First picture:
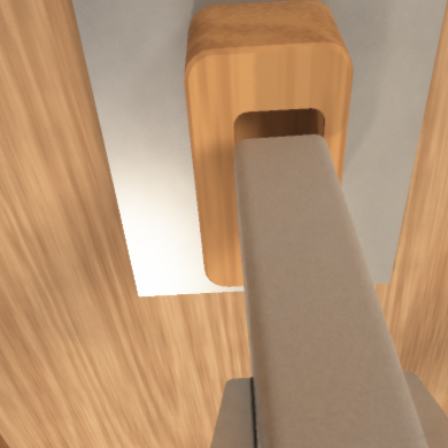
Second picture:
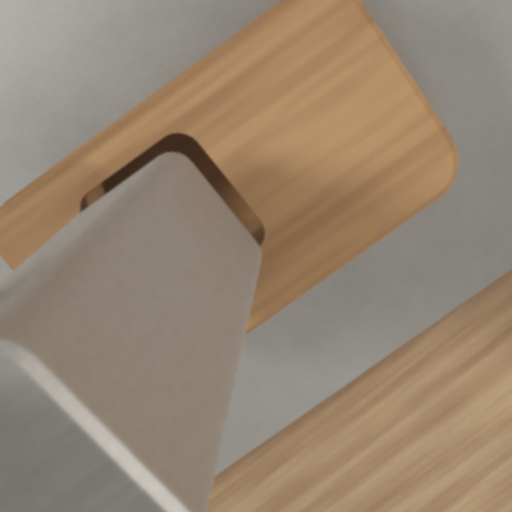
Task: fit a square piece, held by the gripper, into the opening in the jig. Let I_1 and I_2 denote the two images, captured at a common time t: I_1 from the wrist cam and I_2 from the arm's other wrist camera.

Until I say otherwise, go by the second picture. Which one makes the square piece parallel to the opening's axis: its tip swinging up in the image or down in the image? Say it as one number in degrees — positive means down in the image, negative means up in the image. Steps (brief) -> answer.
Tip at (168,242)
50 mm back along its center line: (130,304)
If it were straight, that would be at (136,308)
The difference has a component of 4.1 px up in the image
At about 5.22 px/mm, that's 4.1 / 5.22 = 0.8 mm
Its rear end leans asin(0.8 / 50) = 1° that way, so its tip points down in the image
=> -1
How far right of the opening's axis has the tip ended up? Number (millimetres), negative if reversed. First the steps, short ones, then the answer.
Tip at (168,242), opening at (174,221)
Gap along the axis ≈ 17.8 mm
Pushed straight in, it lands at (177,225)
Its miss has a component of 2.5 px right
Scale that way ≈ 4.19 px/mm
Offset = 2.5 / 4.19 = 0.6 mm
=> 0.6
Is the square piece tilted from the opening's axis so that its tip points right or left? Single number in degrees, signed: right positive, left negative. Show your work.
Tip at (168,242)
50 mm back along its center line: (130,304)
If it were straight, that would be at (136,308)
The difference has a component of 5.2 px left
At about 5.71 px/mm, that's 5.2 / 5.71 = 0.9 mm
Its rear end leans asin(0.9 / 50) = 1° that way, so its tip points right
=> 1
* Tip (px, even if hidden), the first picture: (279,177)
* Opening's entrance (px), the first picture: (278,153)
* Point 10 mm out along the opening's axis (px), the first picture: (280,166)
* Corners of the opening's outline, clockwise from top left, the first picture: (232,112), (326,107), (320,189), (236,193)
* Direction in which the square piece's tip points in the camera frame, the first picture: [-0.04, -0.72, 0.69]
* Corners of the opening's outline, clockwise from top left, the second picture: (69,205), (182,123), (274,236), (166,313)
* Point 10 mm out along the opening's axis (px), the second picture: (169,231)
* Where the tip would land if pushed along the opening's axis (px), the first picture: (276,153)
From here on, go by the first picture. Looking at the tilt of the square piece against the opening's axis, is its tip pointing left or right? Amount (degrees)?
Left, 1°
